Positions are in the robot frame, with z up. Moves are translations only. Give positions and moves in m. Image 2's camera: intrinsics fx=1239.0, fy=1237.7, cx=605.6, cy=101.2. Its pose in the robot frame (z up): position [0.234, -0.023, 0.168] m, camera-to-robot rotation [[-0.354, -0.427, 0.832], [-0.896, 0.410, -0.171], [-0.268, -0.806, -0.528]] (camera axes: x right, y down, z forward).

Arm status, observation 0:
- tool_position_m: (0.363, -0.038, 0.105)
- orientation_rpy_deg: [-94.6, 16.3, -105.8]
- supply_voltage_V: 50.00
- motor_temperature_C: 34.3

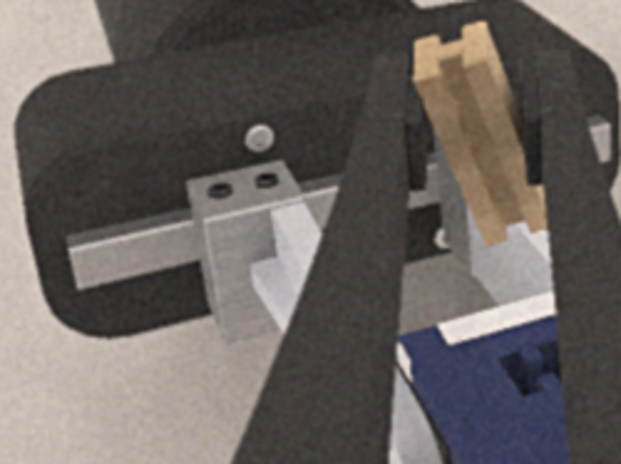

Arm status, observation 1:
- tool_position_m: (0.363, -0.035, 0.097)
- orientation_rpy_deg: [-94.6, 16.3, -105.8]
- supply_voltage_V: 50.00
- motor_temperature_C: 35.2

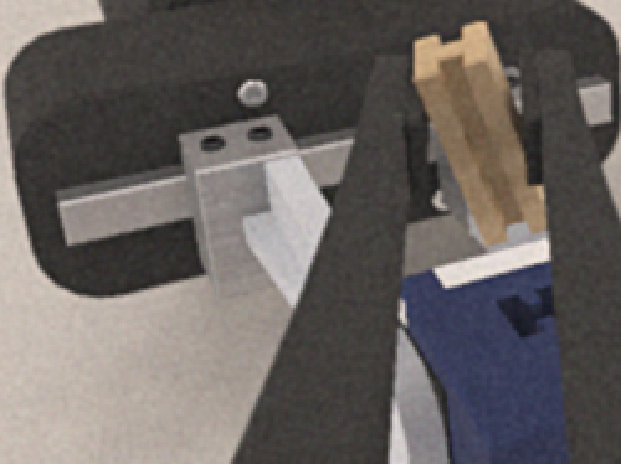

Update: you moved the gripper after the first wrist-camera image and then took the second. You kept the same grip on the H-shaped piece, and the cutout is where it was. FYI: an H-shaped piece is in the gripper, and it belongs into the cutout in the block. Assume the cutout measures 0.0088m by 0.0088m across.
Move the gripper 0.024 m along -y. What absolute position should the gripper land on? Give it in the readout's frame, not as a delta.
(0.363, -0.059, 0.097)
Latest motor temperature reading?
35.2 C
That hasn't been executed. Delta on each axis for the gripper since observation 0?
(0.000, 0.003, -0.008)
